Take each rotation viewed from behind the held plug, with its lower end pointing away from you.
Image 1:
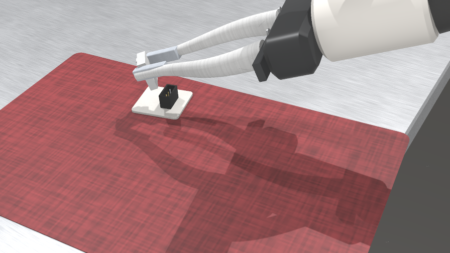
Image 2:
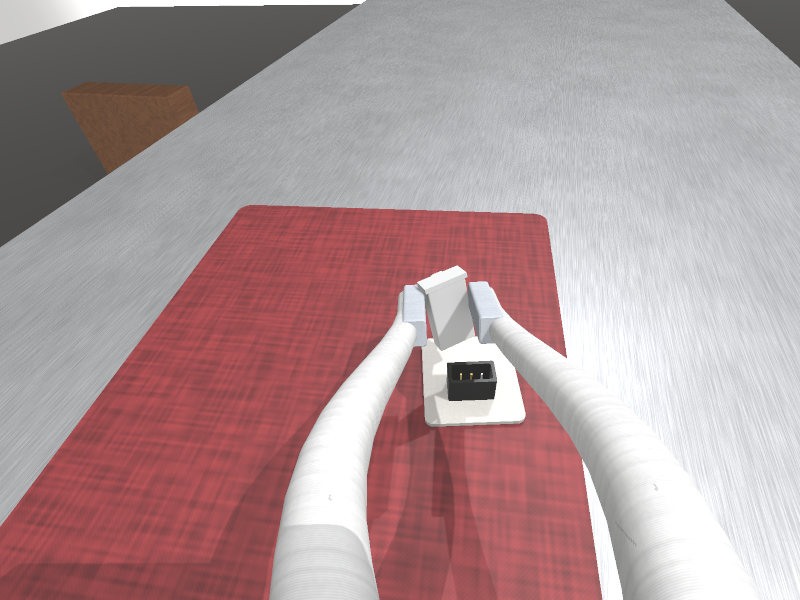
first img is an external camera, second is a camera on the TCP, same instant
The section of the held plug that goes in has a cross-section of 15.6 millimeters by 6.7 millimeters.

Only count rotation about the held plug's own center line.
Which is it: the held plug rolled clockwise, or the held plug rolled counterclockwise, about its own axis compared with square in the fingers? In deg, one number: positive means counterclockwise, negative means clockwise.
23
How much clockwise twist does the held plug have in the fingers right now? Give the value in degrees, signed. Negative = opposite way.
-23
